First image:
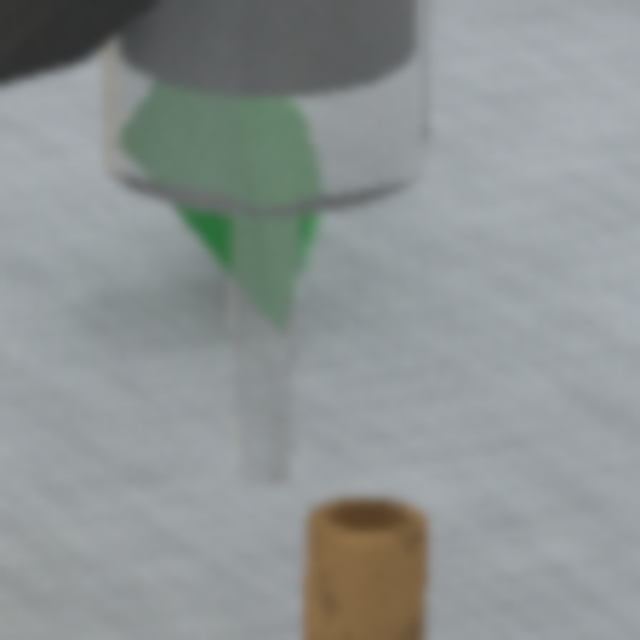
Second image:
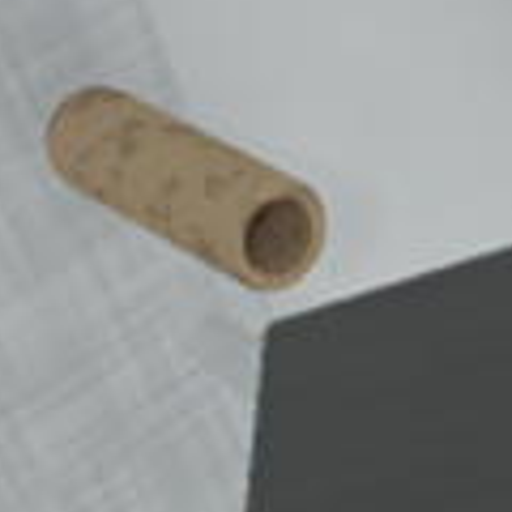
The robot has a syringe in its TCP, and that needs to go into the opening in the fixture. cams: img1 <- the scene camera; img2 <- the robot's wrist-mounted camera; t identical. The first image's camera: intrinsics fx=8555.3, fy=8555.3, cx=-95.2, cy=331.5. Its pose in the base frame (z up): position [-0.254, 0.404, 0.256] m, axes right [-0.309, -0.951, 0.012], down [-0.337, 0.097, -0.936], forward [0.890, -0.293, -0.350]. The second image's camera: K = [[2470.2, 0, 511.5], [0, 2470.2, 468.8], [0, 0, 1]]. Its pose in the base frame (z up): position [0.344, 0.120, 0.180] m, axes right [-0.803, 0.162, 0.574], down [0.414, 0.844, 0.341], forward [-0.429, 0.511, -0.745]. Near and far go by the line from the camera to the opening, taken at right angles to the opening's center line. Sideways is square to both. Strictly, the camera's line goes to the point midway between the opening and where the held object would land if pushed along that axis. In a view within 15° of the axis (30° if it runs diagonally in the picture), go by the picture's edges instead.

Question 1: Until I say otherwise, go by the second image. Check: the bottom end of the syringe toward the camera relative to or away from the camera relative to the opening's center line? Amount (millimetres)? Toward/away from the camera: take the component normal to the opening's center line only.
toward, 1.2 mm
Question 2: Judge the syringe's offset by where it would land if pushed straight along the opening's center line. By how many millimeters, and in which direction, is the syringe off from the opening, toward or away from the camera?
1.2 mm toward the camera
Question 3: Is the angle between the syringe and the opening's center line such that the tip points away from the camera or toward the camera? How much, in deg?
toward, 3°
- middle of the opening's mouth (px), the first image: [367, 516]
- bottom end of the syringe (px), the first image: [264, 474]
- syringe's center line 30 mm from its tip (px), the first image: [266, 84]
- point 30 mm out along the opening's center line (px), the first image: [381, 119]
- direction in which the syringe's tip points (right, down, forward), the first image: [0.01, 0.92, 0.38]
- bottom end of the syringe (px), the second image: [209, 341]
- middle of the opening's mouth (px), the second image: [278, 236]
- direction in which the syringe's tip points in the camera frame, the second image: [-0.60, -0.36, 0.71]
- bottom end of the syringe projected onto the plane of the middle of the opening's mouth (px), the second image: [203, 338]
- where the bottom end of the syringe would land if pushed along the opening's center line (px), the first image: [264, 486]
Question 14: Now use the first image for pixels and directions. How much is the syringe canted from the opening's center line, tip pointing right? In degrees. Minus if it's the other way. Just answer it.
1
